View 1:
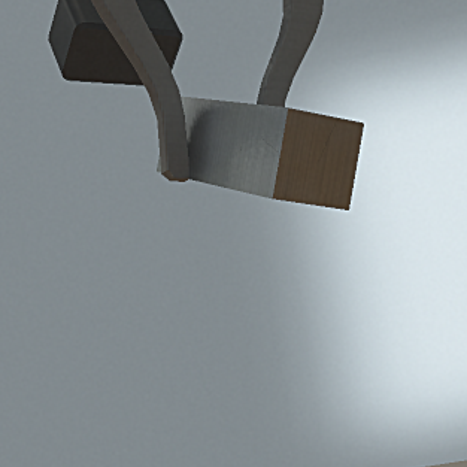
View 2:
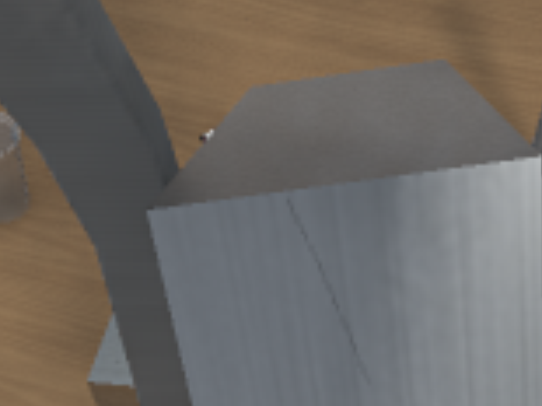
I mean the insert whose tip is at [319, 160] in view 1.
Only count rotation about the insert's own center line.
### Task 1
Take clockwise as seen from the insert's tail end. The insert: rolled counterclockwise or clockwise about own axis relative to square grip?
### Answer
Counterclockwise

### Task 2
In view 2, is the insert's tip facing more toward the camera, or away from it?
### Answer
Away

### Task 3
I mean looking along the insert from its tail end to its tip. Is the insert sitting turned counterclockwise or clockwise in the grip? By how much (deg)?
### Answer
Counterclockwise, 6°

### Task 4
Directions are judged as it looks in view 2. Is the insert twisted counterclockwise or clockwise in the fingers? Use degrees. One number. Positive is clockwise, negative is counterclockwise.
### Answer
-6
